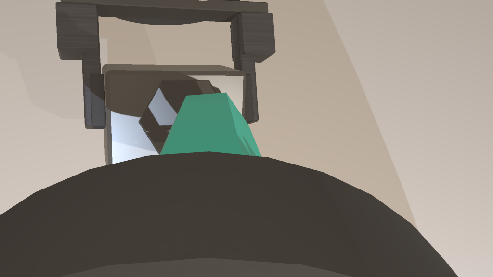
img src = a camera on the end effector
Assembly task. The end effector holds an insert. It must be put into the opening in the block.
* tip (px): (209, 128)
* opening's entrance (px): (185, 120)
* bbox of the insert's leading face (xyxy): [171, 92, 246, 162]
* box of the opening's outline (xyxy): [142, 81, 226, 159]
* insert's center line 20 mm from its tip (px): (209, 136)
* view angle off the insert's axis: 11 degrees
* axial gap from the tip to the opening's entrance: 5.3 mm
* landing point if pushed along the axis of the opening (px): (206, 126)
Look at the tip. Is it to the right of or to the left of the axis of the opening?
right
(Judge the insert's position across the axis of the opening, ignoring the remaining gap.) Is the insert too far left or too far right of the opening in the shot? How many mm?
Right, 11.0 mm
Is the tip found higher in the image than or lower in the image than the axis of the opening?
lower
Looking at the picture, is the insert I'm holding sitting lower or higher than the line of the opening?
lower
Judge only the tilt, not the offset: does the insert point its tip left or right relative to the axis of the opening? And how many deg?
right, 15 degrees
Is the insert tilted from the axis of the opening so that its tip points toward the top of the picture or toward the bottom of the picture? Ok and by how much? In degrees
down, 1 degree
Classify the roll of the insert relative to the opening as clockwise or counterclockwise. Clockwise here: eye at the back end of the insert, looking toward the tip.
counterclockwise
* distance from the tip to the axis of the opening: 11.6 mm
